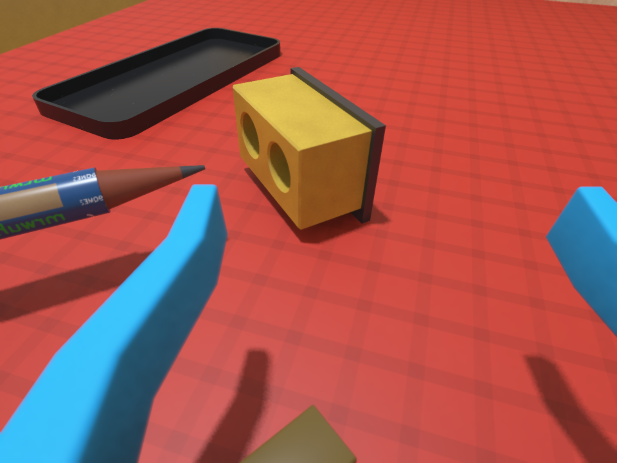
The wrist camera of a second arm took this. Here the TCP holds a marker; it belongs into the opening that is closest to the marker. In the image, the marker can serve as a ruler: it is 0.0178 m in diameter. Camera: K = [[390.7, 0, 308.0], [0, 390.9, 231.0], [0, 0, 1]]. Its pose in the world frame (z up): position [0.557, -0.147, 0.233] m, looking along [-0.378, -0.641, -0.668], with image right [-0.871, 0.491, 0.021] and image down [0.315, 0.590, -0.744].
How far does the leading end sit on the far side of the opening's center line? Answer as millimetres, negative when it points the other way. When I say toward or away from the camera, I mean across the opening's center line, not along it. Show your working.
Leading end at (204, 167), opening at (278, 167)
Gap along the axis ≈ 33.0 mm
Pushed straight in, it lands at (276, 148)
Its miss has a component of 2.8 px toward the camera
Scale that way ≈ 0.79 px/mm
Offset = 2.8 / 0.79 = 3.5 mm
=> -3.5
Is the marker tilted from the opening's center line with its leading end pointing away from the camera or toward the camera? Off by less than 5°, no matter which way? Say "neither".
neither
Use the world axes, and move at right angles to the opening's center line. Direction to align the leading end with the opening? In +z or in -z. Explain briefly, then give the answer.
Move down in the image ≈ 8.3 mm, along [0.00, 0.56, -0.83]
Move away from the camera ≈ 3.6 mm, along [0.00, -0.83, -0.56]
z: 8.3 × -0.83 + 3.6 × -0.56 = -8.9 mm
=> -z
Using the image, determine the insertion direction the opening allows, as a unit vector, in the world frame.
[-1.00, 0.00, 0.00]
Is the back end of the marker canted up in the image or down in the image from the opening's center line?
up
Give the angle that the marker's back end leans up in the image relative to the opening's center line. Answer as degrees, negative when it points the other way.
2
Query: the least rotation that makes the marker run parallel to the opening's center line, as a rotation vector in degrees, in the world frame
[0, 0, 3]
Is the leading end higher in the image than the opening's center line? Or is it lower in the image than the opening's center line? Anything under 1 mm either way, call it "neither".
higher
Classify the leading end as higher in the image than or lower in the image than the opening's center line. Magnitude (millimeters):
8.3 mm higher
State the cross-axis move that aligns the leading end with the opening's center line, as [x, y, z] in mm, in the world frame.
[0.0, 1.7, -8.9]
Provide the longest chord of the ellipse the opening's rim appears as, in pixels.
49
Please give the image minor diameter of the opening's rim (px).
17
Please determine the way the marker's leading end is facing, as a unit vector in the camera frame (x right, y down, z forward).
[0.90, -0.28, 0.34]
